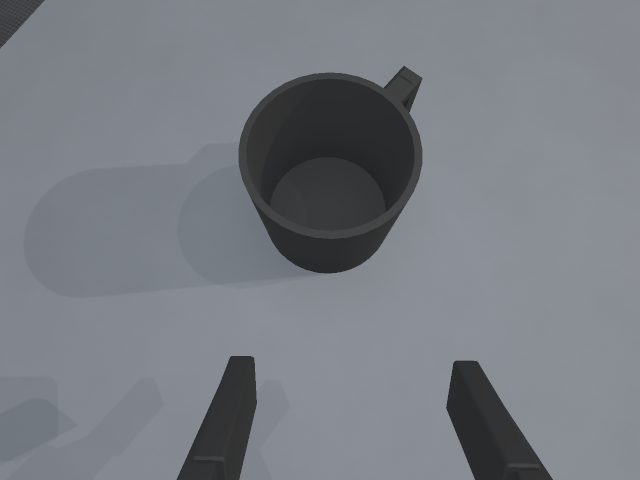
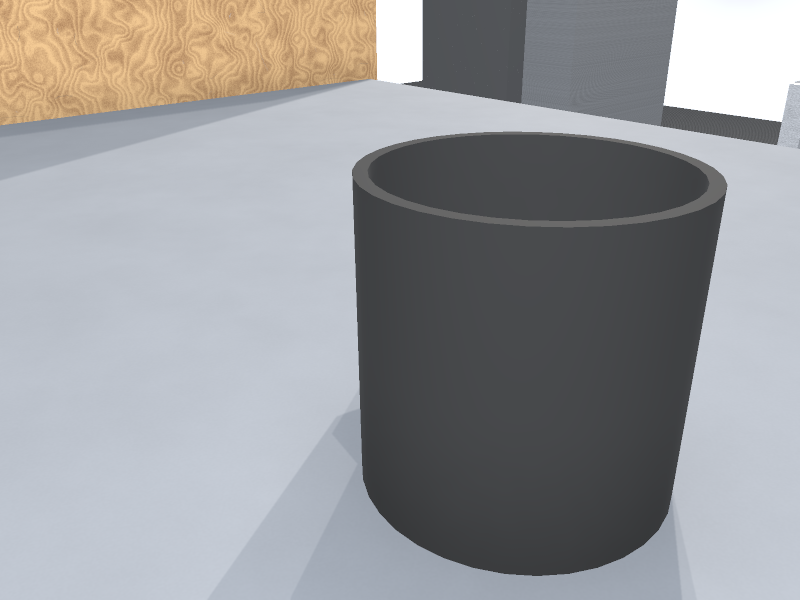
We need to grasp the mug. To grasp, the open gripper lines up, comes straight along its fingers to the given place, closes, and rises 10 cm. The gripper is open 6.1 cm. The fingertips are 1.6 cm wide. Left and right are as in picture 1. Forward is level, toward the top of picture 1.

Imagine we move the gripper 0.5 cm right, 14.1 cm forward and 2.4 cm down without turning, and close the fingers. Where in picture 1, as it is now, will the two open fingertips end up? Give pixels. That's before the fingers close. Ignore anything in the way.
(287, 62) and (415, 64)

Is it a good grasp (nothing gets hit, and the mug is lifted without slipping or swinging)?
No
